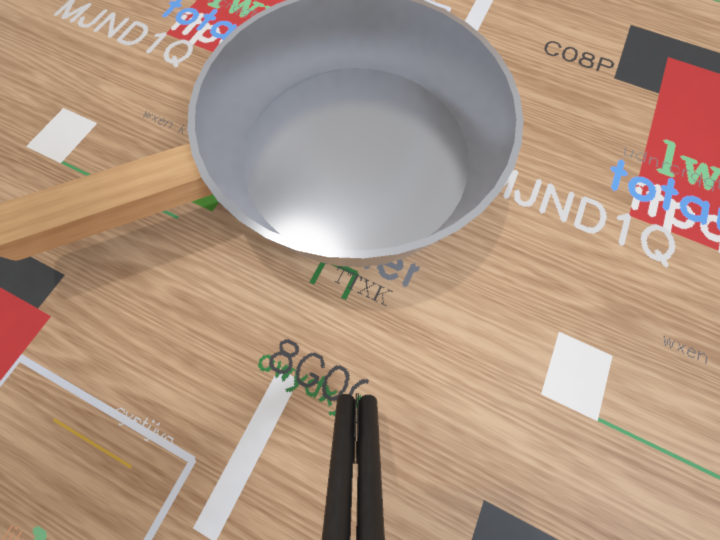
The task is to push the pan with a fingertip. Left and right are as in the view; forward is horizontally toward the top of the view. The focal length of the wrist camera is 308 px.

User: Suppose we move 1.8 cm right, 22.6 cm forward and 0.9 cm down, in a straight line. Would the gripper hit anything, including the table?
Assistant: Yes

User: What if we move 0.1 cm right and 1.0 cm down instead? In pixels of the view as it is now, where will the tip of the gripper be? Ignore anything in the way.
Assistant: (359, 403)

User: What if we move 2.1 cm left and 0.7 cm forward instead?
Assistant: (309, 388)

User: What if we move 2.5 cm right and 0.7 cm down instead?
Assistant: (411, 403)

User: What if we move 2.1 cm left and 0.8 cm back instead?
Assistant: (308, 425)

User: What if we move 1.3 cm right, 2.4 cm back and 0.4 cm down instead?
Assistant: (387, 464)

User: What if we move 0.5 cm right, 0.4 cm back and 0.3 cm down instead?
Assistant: (368, 414)
